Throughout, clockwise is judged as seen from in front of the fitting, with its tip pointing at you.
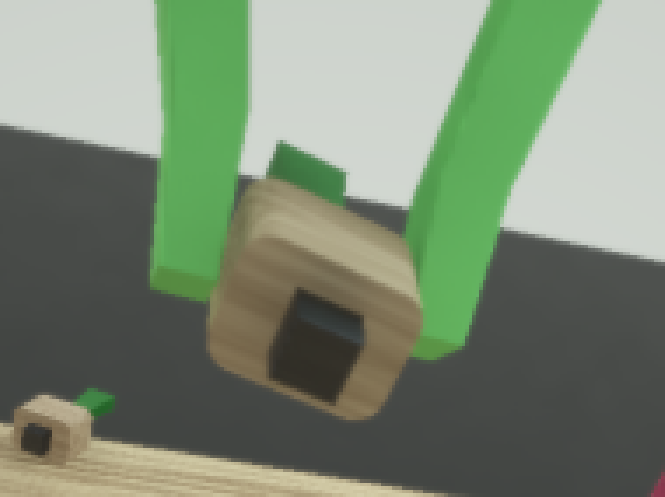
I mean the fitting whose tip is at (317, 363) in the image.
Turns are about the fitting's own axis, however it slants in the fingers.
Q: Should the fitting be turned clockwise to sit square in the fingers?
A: No
